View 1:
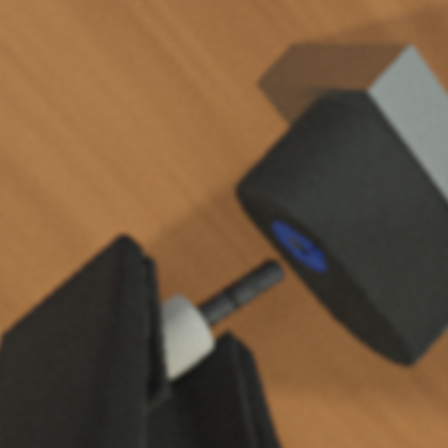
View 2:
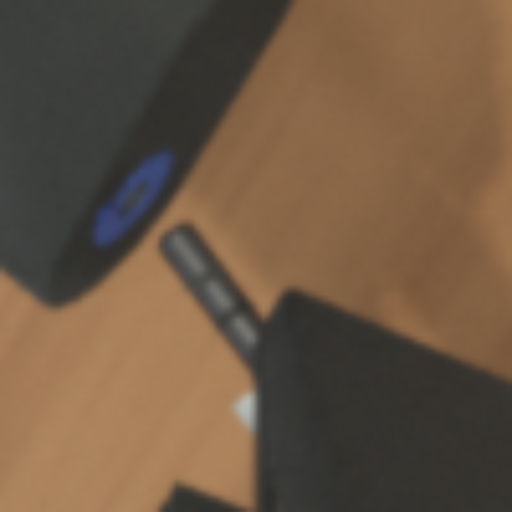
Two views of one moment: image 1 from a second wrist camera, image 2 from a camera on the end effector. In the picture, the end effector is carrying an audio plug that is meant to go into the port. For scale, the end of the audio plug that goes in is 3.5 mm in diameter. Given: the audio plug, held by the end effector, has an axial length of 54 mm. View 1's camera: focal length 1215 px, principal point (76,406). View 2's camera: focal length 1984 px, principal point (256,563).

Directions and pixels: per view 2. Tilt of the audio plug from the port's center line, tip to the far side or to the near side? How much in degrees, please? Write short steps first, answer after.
If it were straight, the audio plug would be seen about 77° from end-on
It's seen about 84° from end-on
Its tail end leans 84 - 77 = 7° to the far side, so its tip points to the near side
=> Near side, 7°
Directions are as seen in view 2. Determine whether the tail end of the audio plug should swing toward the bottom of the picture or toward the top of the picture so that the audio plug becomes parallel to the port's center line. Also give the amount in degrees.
Up, 14°
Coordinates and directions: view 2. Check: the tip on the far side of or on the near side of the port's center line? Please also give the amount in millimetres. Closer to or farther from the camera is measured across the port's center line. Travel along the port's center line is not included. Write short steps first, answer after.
View 2: tip at (170,231), port at (133,199)
View 1: tip at (278,267), port at (298,246)
Let g be the gap along the axis, d the offset away from view 2's camera, and s the offset downward in view 2
s ≈ 0.1 mm
In view 2 it looks 3.8 mm out along the axis: 0.97 g + 0.25 d = 3.8
In view 1 it looks -0.1 mm across the axis (right is positive): -0.83 d - 0.56 s = -0.1
Solving: g = 3.9 mm, d = 0.1 mm
=> Far side, 0.1 mm
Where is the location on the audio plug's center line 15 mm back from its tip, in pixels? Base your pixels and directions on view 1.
(187,327)
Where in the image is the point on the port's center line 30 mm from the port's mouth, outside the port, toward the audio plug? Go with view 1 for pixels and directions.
(146,410)
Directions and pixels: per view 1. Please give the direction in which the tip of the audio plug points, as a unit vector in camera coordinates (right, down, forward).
[0.83, -0.54, 0.15]
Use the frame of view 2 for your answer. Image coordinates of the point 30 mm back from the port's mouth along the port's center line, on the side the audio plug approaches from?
(426,438)
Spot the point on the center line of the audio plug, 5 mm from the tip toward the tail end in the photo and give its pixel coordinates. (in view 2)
(209,282)
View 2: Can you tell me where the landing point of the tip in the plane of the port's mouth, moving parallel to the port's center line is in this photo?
(132,199)
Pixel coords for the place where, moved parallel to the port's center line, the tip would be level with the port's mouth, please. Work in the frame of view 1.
(298,245)
